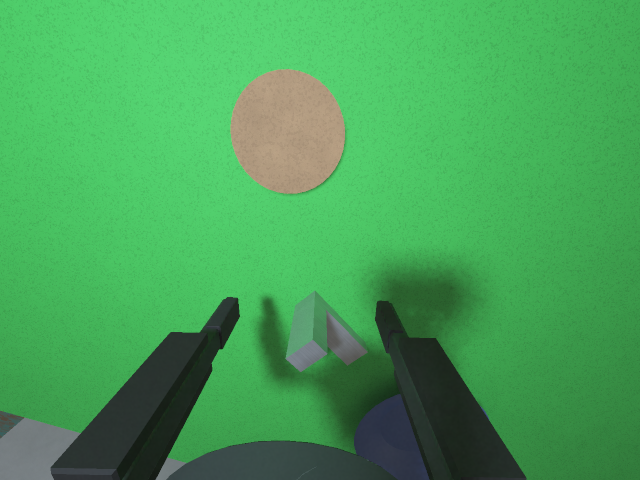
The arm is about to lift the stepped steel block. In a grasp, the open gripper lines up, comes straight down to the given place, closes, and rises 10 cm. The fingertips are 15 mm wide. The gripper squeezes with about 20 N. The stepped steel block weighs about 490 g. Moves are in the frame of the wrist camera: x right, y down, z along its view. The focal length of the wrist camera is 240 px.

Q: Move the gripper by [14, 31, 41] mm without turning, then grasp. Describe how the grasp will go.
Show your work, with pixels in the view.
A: Open fingertips: [269, 329] and [380, 331]
Their height above the table: 37 mm
Way in: clear.
The fingers overlap it by 36 mm from their tips.
Width at the pads: 32 mm
Once gripped, the pads press on it head-on.
Weight: about 490 g
Center of mass: [322, 329], 18 mm horizontally from the middle of where it's gripped
The pads can hold that.
Answer: It's held firmly, and lifts cleanly.
